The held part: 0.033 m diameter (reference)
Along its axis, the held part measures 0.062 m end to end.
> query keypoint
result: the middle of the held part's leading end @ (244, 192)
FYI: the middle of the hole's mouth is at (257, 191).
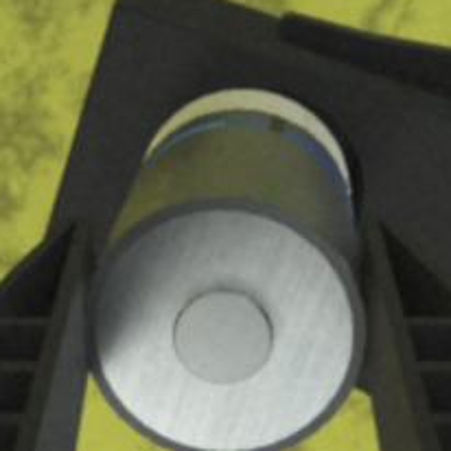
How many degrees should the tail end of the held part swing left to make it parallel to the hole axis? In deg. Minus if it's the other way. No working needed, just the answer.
-0.9

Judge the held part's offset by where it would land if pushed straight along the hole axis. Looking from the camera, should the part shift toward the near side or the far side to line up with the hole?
Far side

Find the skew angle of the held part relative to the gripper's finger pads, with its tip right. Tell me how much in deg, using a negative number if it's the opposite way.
2.9

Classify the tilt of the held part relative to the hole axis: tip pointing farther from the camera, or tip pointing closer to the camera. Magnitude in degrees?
farther, 1.3°

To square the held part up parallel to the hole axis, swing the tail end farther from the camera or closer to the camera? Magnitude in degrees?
farther, 1.3°

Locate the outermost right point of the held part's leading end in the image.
(348, 199)

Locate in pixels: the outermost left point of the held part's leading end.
(140, 184)

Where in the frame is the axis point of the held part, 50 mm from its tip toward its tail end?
(228, 301)

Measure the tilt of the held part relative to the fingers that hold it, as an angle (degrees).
7.9°

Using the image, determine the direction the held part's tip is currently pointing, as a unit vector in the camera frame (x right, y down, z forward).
[0.05, -0.33, 0.94]

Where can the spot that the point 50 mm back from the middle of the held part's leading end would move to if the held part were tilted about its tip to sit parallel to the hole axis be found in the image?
(234, 310)

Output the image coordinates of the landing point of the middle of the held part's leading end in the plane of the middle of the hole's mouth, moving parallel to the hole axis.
(245, 175)

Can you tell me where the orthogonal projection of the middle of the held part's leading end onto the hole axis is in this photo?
(256, 208)

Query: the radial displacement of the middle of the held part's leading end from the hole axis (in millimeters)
3.4 mm
